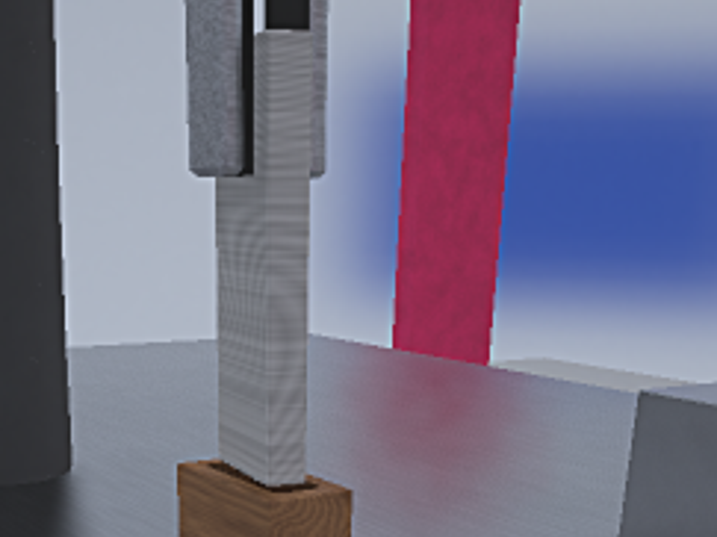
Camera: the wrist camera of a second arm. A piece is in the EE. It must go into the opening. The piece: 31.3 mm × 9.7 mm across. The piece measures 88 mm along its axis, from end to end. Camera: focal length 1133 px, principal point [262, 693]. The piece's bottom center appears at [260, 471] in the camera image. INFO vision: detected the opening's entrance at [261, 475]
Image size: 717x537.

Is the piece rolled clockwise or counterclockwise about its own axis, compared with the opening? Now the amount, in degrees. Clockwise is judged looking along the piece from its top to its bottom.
Clockwise, 9°

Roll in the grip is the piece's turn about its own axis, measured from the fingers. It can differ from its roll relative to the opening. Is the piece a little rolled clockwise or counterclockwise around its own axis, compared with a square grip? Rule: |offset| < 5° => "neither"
Clockwise

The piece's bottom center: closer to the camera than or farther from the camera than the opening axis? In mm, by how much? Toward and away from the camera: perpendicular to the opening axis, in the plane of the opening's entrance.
Can't tell exactly from this view: somewhere between 8.0 mm closer and 5.0 mm farther. A closer look or another angle would help.
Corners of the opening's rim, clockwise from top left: [202, 464], [247, 459], [324, 487], [276, 494]
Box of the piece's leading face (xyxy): [220, 457, 304, 487]
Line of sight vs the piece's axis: 77°
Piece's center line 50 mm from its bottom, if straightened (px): [262, 242]
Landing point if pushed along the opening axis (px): [260, 477]
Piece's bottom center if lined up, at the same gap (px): [261, 469]
